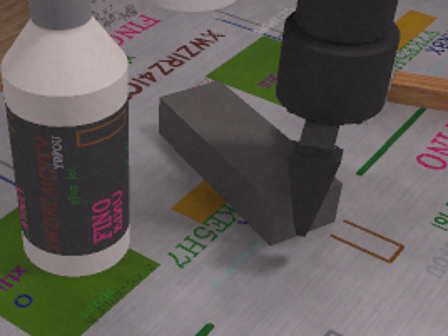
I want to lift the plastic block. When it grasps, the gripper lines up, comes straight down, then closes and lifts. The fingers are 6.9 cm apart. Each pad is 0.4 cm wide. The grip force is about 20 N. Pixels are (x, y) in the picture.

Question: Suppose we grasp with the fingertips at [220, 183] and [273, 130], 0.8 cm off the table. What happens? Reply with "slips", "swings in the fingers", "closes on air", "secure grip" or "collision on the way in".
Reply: collision on the way in
